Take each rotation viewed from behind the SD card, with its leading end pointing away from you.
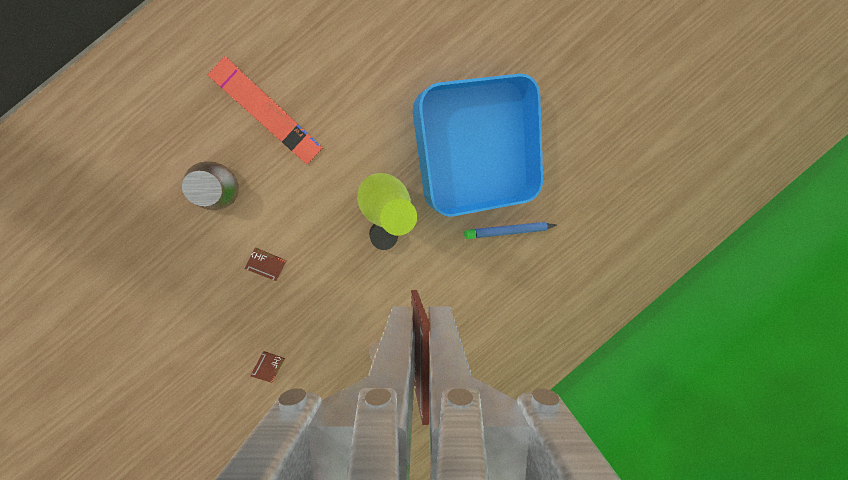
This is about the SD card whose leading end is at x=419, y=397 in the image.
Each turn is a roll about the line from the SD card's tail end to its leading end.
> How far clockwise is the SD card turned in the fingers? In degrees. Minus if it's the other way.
-9

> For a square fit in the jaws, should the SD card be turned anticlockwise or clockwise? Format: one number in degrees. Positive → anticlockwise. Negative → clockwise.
-9
